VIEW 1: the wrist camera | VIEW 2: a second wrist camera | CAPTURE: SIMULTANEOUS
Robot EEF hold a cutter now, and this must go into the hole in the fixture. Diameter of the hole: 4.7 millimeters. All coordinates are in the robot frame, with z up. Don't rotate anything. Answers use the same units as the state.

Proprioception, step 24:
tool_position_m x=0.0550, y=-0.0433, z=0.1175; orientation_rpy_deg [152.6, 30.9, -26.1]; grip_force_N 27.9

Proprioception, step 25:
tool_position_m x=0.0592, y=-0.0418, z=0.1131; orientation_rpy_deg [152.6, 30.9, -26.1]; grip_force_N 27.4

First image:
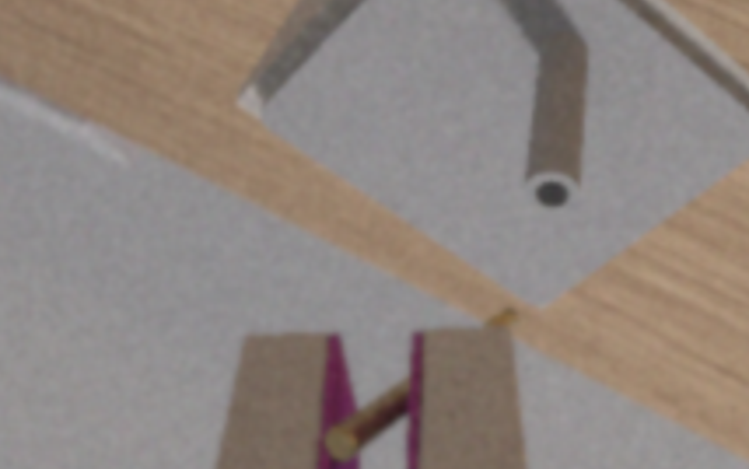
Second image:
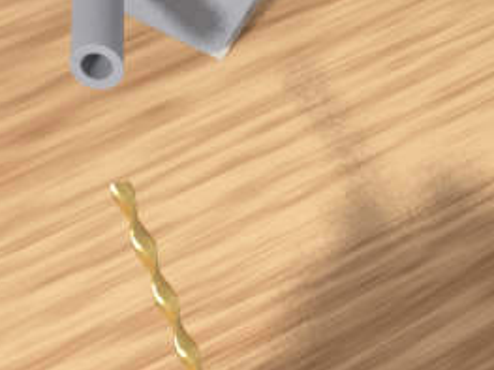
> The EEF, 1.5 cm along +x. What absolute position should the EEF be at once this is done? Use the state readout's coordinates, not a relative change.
x=0.0742, y=-0.0418, z=0.1131
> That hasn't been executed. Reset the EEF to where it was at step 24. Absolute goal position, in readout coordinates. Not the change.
x=0.0550, y=-0.0433, z=0.1175
